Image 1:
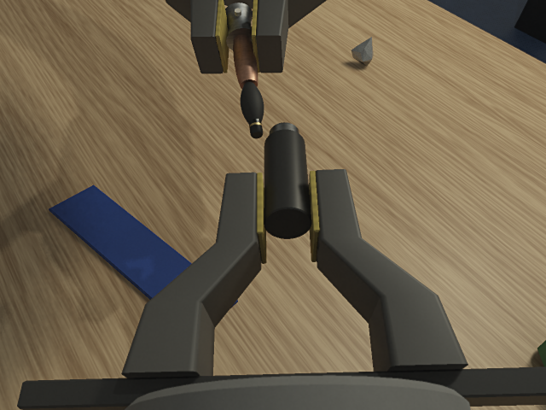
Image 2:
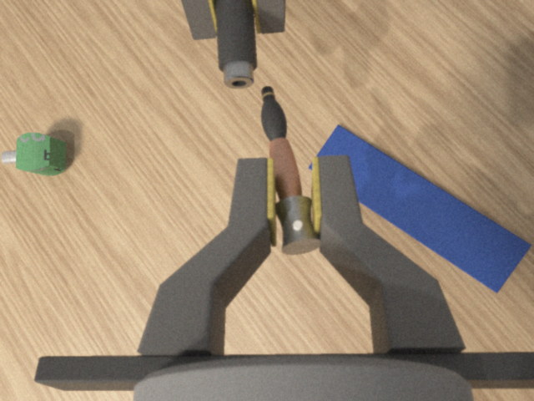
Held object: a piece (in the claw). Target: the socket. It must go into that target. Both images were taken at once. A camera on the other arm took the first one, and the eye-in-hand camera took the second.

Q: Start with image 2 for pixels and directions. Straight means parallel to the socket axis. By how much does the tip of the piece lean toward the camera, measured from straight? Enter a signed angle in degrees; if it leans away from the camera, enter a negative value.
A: -17°
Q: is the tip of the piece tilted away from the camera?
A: yes
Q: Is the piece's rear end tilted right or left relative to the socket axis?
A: Right
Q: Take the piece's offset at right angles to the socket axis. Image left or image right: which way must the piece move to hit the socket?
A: Image left
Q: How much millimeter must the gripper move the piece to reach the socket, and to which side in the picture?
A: 9.2 mm to the left
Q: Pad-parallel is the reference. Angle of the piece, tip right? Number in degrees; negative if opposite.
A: -10
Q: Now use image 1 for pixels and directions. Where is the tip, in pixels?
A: (257, 135)
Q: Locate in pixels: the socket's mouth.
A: (284, 134)
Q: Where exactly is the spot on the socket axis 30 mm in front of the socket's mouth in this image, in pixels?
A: (282, 84)
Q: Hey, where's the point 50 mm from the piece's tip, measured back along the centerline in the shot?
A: (239, 28)
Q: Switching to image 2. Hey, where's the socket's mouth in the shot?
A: (239, 83)
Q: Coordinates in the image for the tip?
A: (266, 89)
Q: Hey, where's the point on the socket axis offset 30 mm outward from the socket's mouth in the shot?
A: (244, 171)
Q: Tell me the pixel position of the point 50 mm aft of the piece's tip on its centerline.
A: (296, 223)
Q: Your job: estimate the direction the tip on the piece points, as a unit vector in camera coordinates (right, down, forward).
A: [-0.17, -0.88, 0.43]
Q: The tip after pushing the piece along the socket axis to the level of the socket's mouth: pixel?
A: (266, 83)
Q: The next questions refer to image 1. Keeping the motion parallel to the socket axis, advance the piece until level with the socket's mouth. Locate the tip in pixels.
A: (257, 139)
